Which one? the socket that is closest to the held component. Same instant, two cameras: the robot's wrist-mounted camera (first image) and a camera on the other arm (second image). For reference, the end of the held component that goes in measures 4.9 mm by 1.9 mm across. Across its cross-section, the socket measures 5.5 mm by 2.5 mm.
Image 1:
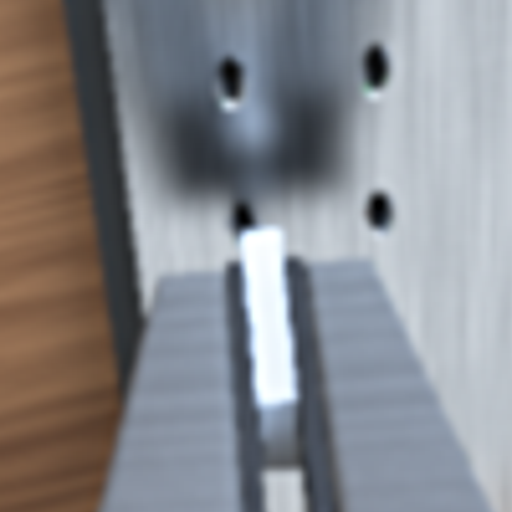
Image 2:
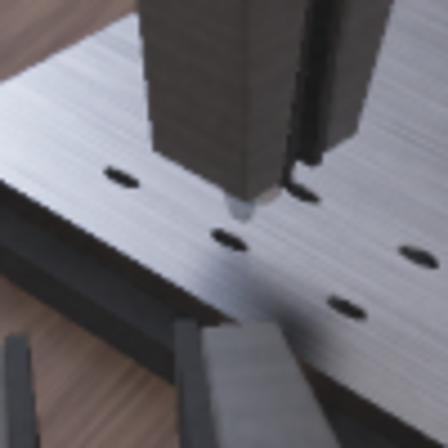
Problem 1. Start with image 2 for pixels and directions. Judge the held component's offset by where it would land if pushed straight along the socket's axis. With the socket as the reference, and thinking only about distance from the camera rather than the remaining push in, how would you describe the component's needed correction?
Closer to the camera
